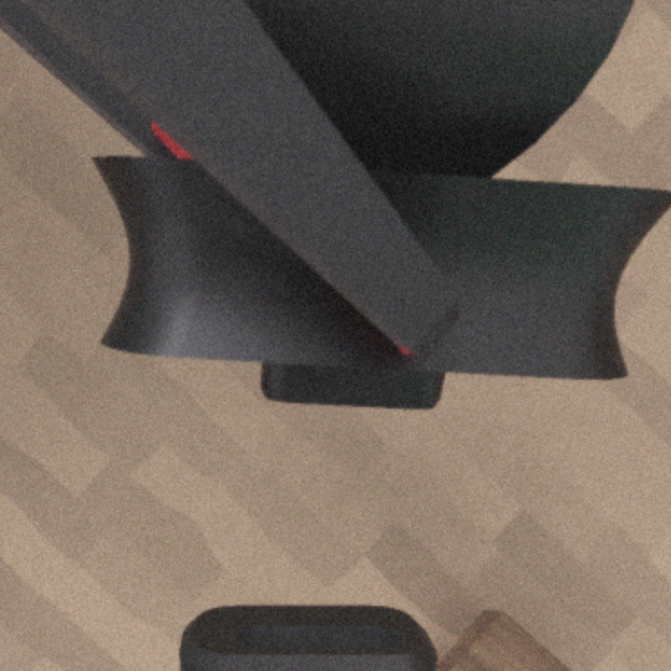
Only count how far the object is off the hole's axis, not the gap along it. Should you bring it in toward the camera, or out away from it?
In toward the camera

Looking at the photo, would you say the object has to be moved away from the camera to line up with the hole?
No

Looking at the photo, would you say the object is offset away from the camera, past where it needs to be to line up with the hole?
Yes

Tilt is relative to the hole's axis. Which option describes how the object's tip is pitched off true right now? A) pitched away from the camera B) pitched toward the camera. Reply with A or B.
A

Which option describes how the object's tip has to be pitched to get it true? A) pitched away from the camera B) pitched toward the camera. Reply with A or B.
B

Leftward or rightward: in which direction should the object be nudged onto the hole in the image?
Leftward

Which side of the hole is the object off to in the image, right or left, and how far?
Right, 2 mm

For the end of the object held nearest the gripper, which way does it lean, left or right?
right

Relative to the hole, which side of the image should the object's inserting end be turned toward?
Right
